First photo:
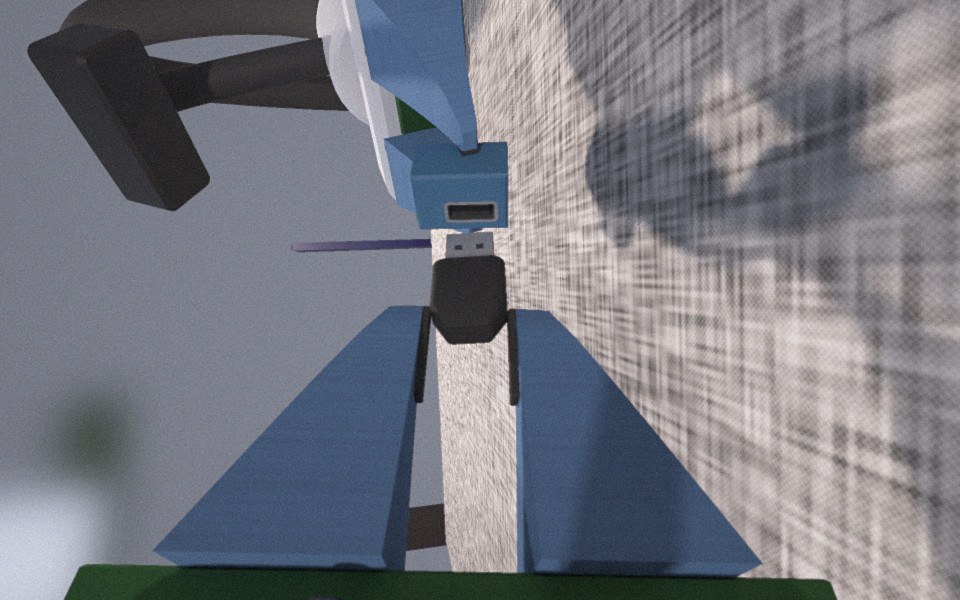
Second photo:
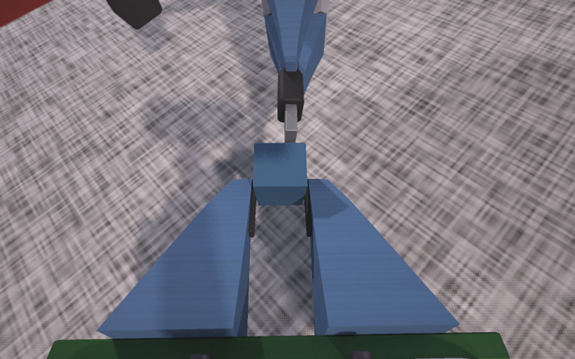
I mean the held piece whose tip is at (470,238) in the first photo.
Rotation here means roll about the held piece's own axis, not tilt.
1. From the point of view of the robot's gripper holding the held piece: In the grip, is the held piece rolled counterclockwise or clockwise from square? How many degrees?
Counterclockwise, 7 deg
